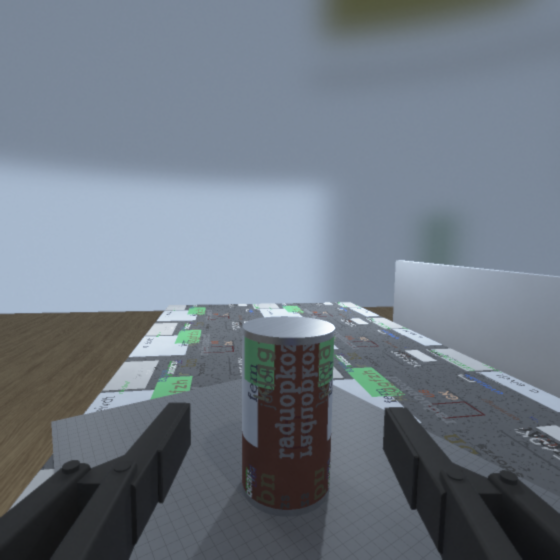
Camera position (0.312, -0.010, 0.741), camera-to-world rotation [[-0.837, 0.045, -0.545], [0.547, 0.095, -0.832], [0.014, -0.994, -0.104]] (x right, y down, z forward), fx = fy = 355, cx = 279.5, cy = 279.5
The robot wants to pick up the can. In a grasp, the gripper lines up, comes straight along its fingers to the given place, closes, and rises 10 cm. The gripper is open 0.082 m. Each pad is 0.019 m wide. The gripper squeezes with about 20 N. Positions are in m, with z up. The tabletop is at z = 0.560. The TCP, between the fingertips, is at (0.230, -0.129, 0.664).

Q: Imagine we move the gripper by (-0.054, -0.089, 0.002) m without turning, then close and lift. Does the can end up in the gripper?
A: Yes.

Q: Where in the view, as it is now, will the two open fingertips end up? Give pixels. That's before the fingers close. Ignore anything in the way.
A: (222, 348) and (337, 350)

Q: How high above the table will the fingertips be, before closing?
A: 0.105 m
